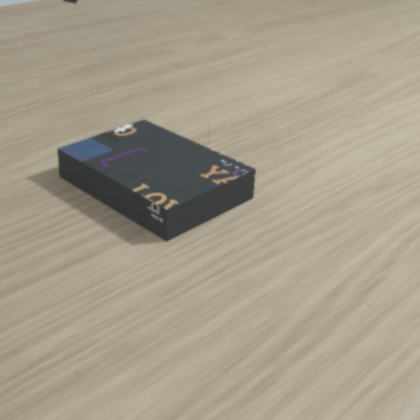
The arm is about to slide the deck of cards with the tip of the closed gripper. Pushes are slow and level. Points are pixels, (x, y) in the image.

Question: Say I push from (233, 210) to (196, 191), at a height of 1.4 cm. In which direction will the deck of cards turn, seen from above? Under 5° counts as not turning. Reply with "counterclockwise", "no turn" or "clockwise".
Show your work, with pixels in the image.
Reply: In the image, it goes mostly left.
The center of mass is at (153, 173). Projected to the push's height, it's at (153, 165).
The push's line passes through the center of mass.
Pushing left, through the center of mass, slides it with almost no turn.
Answer: no turn
